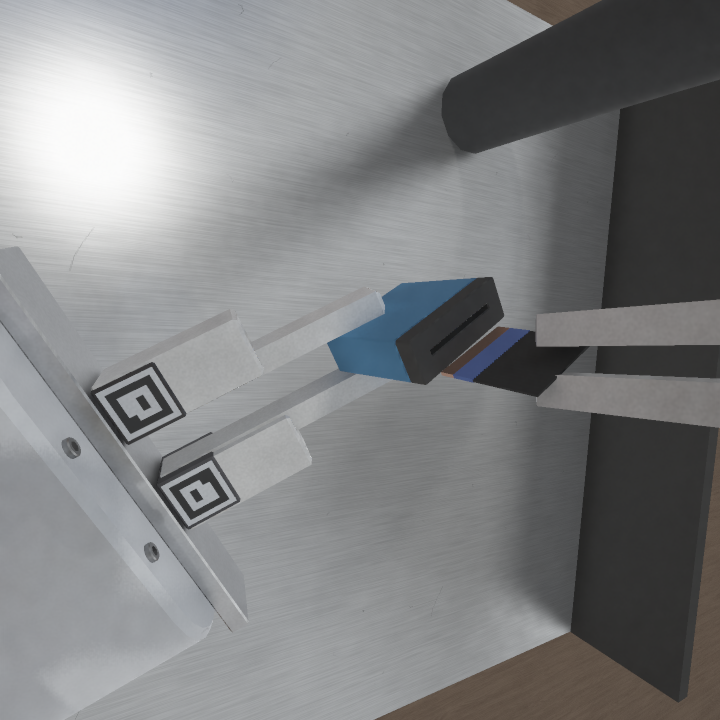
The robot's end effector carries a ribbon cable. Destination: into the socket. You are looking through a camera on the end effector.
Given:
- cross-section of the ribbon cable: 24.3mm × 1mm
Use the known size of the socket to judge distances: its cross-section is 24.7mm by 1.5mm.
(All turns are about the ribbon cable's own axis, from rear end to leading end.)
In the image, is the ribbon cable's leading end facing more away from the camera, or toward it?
Away
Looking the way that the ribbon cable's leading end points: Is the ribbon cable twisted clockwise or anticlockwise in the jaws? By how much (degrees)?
29.2° anticlockwise
